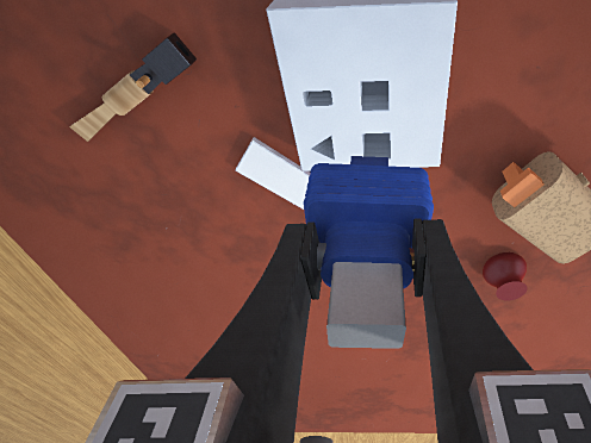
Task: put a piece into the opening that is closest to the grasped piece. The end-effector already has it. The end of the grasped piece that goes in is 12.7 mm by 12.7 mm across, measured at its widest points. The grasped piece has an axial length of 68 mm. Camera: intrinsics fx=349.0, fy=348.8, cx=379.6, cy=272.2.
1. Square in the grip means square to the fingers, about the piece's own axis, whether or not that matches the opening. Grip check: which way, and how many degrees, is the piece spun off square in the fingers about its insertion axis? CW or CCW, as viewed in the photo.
CW 5°
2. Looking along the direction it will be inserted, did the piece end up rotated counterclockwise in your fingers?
No
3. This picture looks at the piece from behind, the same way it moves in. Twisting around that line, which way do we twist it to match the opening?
Counterclockwise.
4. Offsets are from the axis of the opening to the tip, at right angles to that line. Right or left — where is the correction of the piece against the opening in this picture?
Right
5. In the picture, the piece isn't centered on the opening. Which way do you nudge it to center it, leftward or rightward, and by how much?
Rightward, 2.0 mm
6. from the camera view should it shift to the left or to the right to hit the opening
to the right
